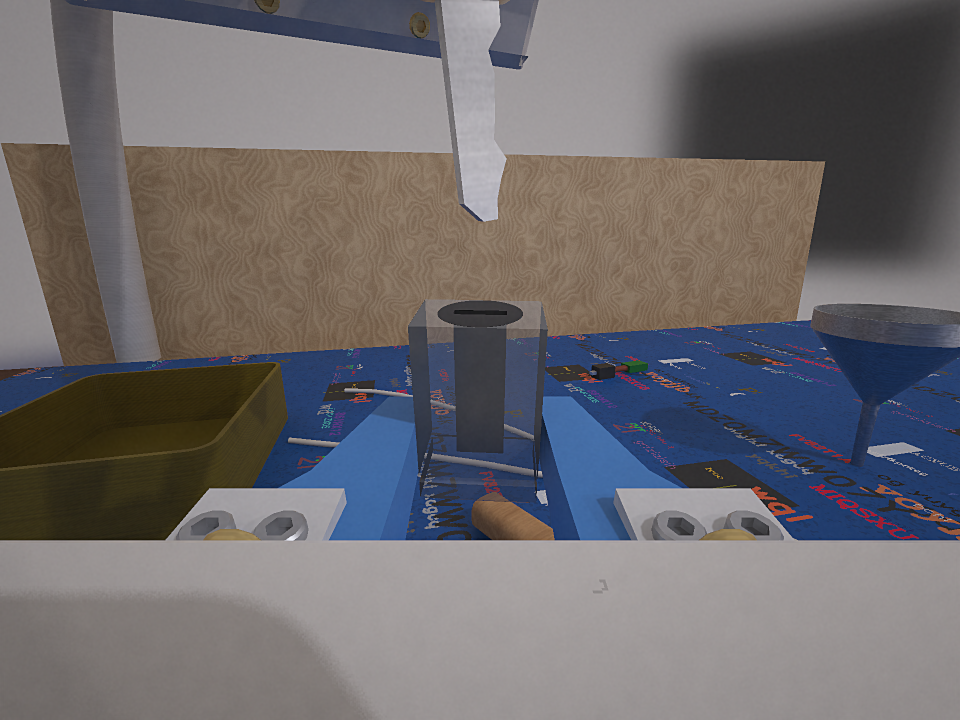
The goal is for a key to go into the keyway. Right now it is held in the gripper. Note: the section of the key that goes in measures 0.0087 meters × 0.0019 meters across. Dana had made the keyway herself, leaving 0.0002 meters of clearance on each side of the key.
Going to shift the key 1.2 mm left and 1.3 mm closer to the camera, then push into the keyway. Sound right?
Not yet. Tilt the key's rear end 6° right, pivoting on its leading end. Turn it 32° clockwise, as seen from its rear end. Then make that move, and slide it straight in.
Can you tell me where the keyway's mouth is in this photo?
[480, 312]
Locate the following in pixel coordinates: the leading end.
[488, 220]
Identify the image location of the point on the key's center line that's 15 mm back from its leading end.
[477, 113]
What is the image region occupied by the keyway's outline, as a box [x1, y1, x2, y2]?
[452, 310, 506, 315]
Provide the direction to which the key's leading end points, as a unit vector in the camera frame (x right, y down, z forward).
[0.11, 0.91, 0.41]
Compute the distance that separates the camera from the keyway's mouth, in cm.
7.5 cm
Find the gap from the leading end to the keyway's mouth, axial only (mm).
15.1
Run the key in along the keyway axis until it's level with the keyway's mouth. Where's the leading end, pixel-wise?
[487, 310]
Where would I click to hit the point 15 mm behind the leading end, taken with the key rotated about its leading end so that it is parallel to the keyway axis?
[488, 112]
